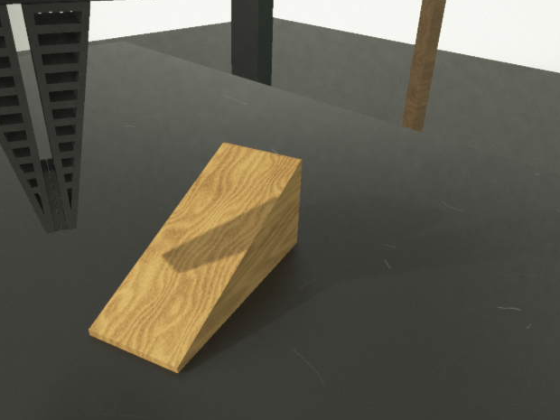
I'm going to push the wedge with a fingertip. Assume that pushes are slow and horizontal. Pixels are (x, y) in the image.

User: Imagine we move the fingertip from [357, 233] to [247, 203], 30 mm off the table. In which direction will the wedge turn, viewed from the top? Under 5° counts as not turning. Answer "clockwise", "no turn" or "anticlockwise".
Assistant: anticlockwise

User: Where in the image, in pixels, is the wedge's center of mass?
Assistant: [223, 238]
